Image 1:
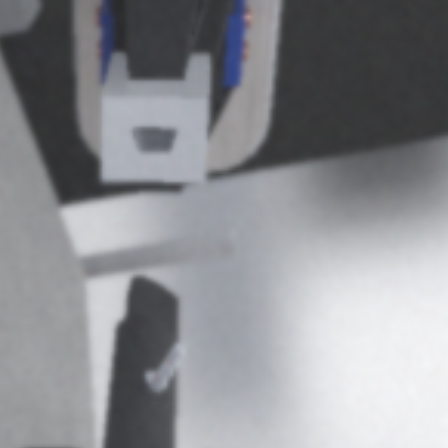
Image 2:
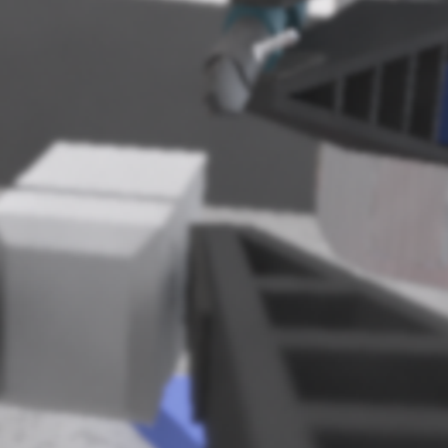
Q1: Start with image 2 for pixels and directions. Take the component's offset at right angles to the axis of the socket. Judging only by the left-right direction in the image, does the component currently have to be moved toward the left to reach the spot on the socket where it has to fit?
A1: Yes

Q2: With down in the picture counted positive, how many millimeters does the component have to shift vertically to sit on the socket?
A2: 2.0 mm
